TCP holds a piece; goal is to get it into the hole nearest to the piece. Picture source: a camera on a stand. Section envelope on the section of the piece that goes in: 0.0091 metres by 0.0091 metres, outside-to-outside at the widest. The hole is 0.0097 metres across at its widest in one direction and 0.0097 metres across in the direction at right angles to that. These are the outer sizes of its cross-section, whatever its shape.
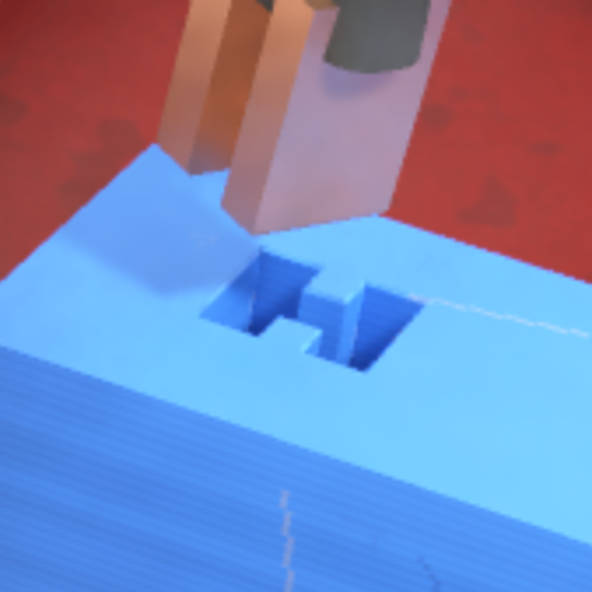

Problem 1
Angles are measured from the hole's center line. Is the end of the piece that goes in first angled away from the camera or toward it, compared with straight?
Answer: away
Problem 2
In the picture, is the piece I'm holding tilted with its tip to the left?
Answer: Yes
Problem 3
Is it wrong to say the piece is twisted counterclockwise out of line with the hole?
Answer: Yes
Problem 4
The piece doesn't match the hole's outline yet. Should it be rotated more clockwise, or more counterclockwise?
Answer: It should be rotated more counterclockwise.
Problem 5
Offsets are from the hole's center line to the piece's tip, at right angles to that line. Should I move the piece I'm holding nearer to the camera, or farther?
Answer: I should move it nearer.
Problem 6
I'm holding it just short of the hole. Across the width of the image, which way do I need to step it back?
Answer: To the right.
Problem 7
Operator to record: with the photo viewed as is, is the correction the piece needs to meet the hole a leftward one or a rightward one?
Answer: Rightward
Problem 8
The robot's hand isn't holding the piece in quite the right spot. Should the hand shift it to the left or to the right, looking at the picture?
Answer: It should shift it to the right.
